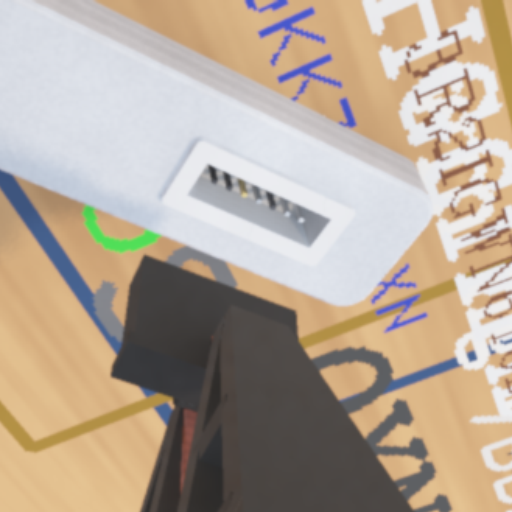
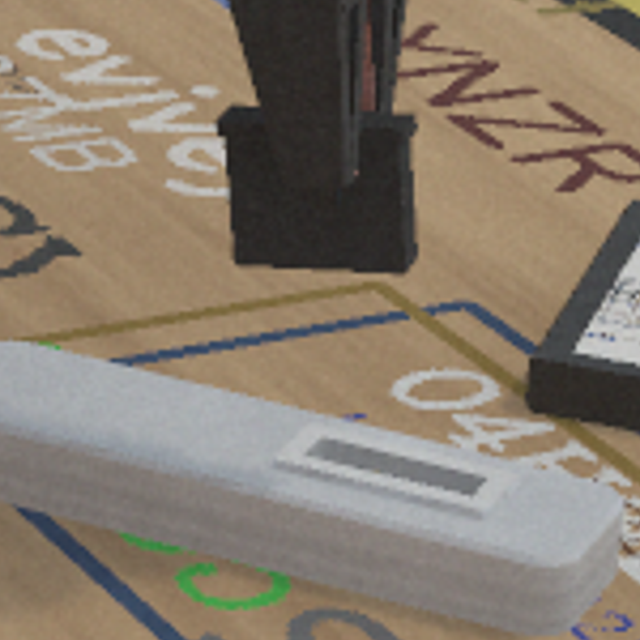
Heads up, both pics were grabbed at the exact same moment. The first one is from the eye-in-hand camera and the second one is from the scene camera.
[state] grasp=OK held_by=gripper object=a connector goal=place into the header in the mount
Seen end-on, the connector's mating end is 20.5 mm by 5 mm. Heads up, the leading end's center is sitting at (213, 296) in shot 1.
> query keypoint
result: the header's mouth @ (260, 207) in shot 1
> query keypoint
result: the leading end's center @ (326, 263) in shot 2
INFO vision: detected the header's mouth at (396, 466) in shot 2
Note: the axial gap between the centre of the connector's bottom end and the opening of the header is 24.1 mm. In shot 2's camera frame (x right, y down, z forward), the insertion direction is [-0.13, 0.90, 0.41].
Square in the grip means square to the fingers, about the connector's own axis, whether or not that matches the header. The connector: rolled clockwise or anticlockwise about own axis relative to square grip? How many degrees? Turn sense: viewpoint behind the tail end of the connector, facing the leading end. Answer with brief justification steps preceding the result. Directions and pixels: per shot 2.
Across its leading end, its midline runs from (240, 258) to (412, 268)
Square in the fingers, that would run from (240, 258) to (412, 268)
So it's rolled about 0°
So: 0°
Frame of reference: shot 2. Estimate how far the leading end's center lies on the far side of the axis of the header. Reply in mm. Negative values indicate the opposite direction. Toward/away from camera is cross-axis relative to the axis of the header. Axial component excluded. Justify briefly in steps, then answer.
Shot 2: leading end at (326, 263), header at (396, 466)
Shot 1: leading end at (213, 296), header at (260, 207)
Let g be the gap along the axis, d the offset away from shot 2's camera, and s the offset to the right in shot 2
s ≈ -10.1 mm
In shot 2 it looks 22.6 mm out along the axis: 0.9 g + 0.43 d = 22.6
In shot 1 it looks 9.1 mm out along the axis: 0.58 g - 0.75 d + 0.32 s = 9.1
Solving: g = 24.1 mm, d = 2.2 mm
So: 2.2
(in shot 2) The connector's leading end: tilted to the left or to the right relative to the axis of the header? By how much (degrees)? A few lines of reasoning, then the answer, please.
Leading end at (326, 263)
10 mm back along its center line: (320, 181)
If it were straight, that would be at (332, 183)
The difference has a component of 11.9 px to the left
At about 8.82 px/mm, that's 11.9 / 8.82 = 1.3 mm
Its tail end leans asin(1.3 / 10) = 7° that way, so its leading end points to the right
So: 7° right
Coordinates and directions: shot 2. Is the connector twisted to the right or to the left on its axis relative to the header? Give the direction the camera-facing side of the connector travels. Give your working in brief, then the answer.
Across its leading end, its midline runs from (240, 258) to (412, 268)
Matched to the header, that would run from (244, 255) to (408, 271)
So it's rolled about 6° to the right
So: right
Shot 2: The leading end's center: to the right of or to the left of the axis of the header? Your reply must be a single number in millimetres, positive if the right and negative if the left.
-10.1
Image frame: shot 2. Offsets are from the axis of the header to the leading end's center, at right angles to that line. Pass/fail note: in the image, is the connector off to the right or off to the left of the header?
Off to the left
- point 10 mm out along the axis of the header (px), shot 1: (271, 249)
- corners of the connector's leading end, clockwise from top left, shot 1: (144, 252), (296, 309), (278, 337), (129, 283)
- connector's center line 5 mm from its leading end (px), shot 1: (213, 321)
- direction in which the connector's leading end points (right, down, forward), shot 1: [0.02, -0.66, 0.75]
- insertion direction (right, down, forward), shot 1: [-0.11, -0.70, 0.71]
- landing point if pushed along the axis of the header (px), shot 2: (311, 451)
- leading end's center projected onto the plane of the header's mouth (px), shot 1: (194, 188)
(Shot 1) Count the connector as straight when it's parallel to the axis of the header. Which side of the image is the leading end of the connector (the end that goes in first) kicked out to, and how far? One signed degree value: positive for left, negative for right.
-7°
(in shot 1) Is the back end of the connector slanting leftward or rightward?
It slants leftward.
